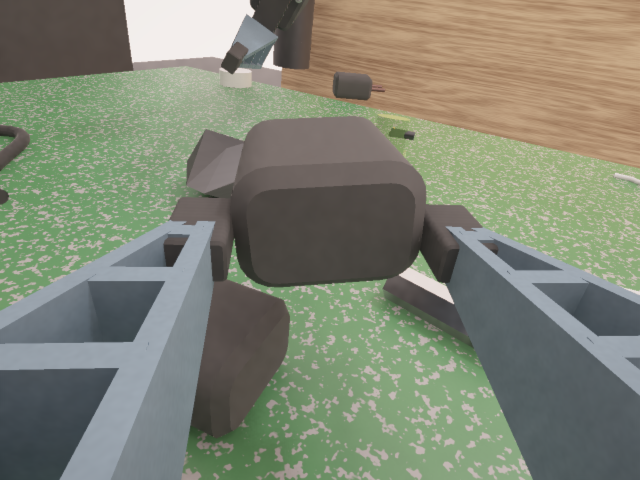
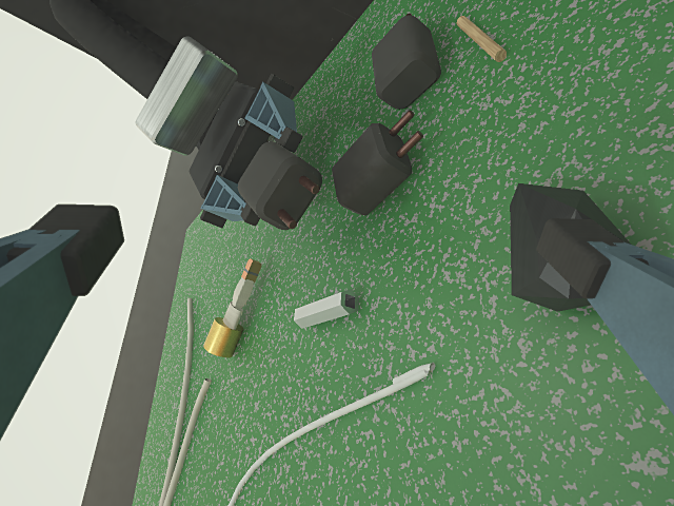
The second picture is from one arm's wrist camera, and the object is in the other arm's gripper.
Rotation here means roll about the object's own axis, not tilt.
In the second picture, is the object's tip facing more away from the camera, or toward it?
Toward
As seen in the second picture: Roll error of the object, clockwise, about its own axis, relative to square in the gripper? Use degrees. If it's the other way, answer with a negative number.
5
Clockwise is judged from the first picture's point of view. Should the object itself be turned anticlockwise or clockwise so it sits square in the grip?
Clockwise
